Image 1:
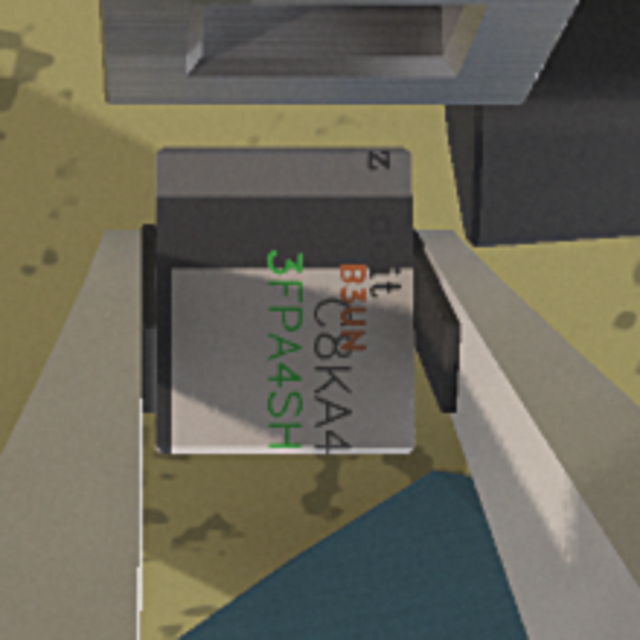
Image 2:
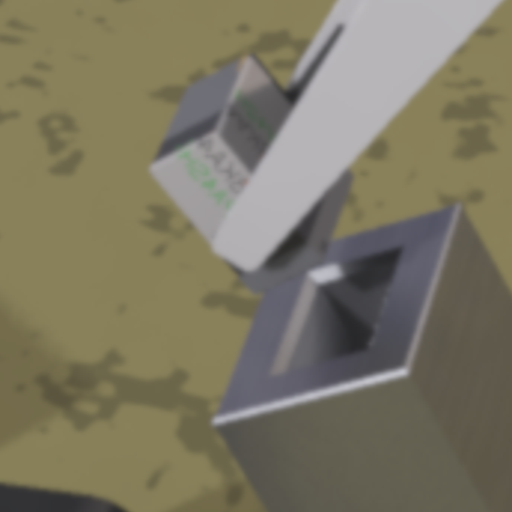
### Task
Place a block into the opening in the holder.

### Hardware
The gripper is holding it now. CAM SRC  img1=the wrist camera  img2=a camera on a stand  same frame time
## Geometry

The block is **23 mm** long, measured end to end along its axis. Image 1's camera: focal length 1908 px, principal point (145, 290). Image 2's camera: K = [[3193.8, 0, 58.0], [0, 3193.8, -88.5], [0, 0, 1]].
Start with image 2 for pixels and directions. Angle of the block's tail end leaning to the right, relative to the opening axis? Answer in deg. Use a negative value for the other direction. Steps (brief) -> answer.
Leading end at (306, 237)
20 mm back along its center line: (212, 124)
If it were straight, that would be at (234, 115)
The difference has a component of 23.1 px to the left
At about 7.87 px/mm, that's 23.1 / 7.87 = 2.9 mm
Its tail end leans asin(2.9 / 20) = 8° that way, so its leading end points to the right
Final answer: -8
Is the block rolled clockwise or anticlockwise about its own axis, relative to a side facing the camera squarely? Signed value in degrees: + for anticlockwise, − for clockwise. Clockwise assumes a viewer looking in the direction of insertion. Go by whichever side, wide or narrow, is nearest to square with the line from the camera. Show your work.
Across its leading end, its midline runs from (275, 252) to (338, 221)
Square to the camera, that would run from (275, 263) to (337, 211)
So it's rolled about 33° clockwise
Final answer: -33
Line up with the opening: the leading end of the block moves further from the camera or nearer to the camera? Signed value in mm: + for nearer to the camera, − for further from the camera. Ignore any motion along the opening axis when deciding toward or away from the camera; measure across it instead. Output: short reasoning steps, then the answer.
Image 2: leading end at (306, 237), opening at (338, 309)
Image 1: leading end at (278, 158), opening at (329, 42)
Let g be the gap along the axis, d the offset away from image 2's camera, and s the offset to the right in image 2
s ≈ 1.3 mm
In image 2 it looks 10.0 mm out along the axis: 0.88 g + 0.47 d = 10.0
In image 1 it looks -4.1 mm across the axis (right is positive): -0.92 d - 0.4 s = -4.1
Solving: g = 9.3 mm, d = 3.9 mm
Final answer: 3.9
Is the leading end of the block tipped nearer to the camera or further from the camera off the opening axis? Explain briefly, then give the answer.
If it were straight, the block would be seen about 63° from end-on
It's seen about 68° from end-on
Its tail end leans 68 - 63 = 5° further from the camera, so its leading end points nearer to the camera
Final answer: nearer
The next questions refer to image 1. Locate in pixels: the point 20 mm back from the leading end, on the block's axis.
(279, 419)
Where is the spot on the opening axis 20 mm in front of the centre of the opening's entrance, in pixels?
(336, 291)
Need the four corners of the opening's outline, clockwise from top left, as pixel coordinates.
(206, 11), (468, 11), (444, 71), (201, 71)
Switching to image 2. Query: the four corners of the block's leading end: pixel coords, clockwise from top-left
(291, 212), (353, 181), (323, 263), (259, 293)
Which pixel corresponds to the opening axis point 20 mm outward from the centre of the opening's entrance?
(266, 188)
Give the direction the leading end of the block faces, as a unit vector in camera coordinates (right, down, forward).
[0.62, 0.75, 0.25]
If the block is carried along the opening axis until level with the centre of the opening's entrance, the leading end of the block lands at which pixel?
(339, 292)
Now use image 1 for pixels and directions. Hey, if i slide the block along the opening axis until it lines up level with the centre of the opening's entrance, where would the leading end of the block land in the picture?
(276, 46)
